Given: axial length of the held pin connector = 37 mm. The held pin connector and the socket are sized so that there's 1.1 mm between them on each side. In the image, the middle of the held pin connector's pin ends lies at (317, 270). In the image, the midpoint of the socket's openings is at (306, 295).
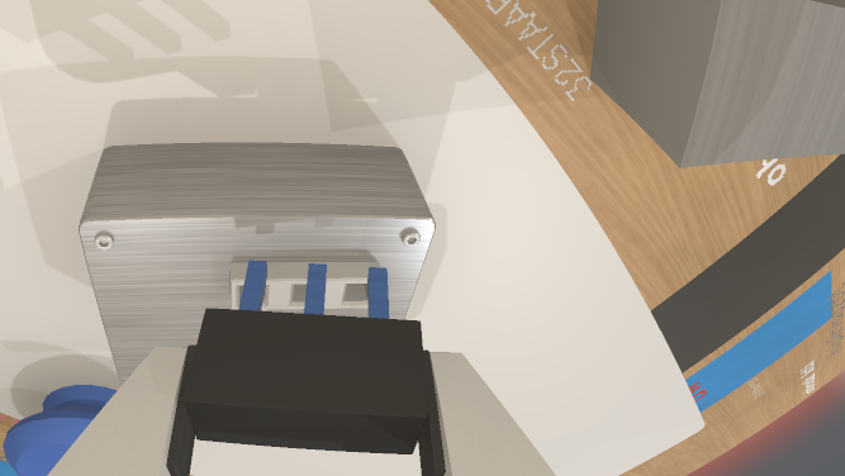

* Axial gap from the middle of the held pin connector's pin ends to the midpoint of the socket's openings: 5 mm
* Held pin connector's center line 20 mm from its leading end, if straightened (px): (331, 349)
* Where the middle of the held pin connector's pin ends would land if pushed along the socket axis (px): (314, 253)

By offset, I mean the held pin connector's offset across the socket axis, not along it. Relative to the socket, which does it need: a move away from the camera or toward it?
away

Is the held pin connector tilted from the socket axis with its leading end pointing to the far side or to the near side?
Far side

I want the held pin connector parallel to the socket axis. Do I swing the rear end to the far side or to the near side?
Far side

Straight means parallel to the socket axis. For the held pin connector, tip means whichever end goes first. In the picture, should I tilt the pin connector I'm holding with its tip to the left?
Yes

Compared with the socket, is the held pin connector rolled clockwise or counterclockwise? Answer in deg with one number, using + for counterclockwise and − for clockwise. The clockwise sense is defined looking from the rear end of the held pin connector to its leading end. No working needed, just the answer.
+5

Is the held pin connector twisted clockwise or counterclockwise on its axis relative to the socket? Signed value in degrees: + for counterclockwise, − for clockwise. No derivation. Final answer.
+5
